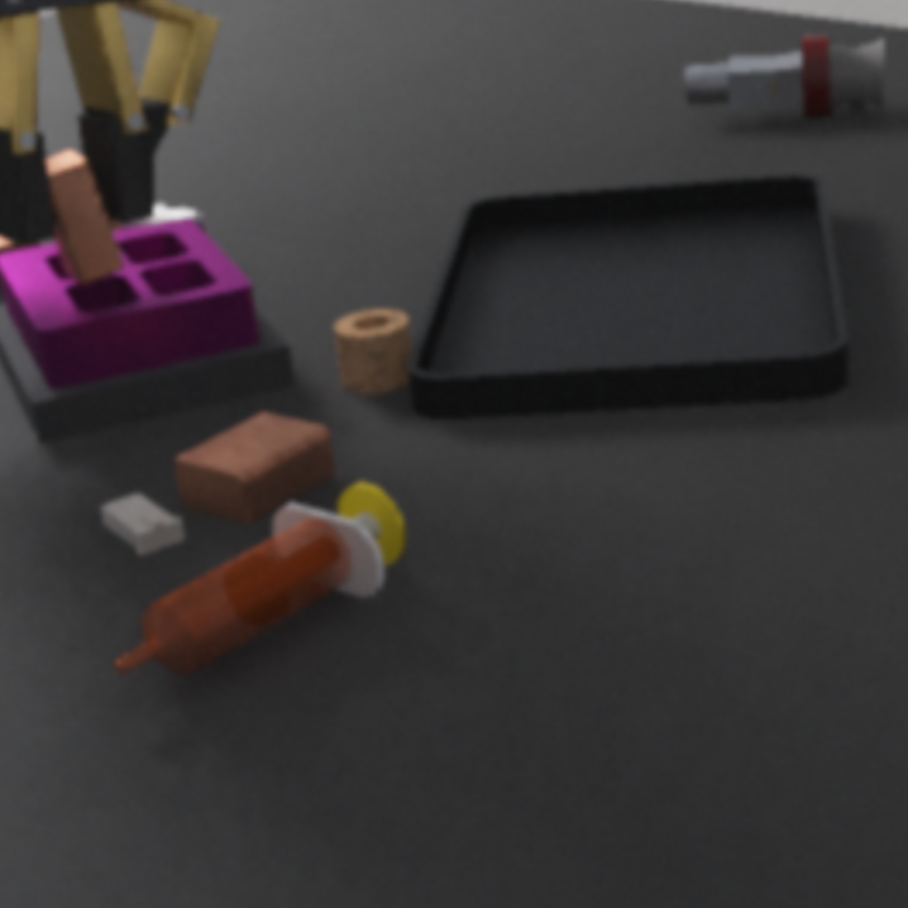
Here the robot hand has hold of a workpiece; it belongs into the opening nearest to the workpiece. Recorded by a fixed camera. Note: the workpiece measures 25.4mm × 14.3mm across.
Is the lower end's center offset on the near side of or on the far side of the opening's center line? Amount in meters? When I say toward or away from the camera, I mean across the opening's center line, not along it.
Unclear from this view: somewhere between 0.0000 m and 0.0140 m to the far side. I'd look again from closer, or from another side.

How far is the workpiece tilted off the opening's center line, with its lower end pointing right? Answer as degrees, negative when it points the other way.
+10

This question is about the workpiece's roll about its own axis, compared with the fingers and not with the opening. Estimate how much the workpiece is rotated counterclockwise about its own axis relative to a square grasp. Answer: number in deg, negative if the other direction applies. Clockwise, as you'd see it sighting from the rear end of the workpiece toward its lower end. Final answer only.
-18

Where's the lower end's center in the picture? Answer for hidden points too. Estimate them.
(95, 270)

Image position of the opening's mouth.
(102, 293)

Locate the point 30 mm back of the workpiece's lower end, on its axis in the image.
(59, 171)

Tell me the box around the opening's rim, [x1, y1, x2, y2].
[64, 275, 140, 312]

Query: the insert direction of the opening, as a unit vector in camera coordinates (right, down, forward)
[0.12, 0.90, 0.42]

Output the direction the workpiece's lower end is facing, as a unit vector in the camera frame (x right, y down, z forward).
[0.29, 0.88, 0.36]

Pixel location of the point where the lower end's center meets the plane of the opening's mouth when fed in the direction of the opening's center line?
(99, 289)
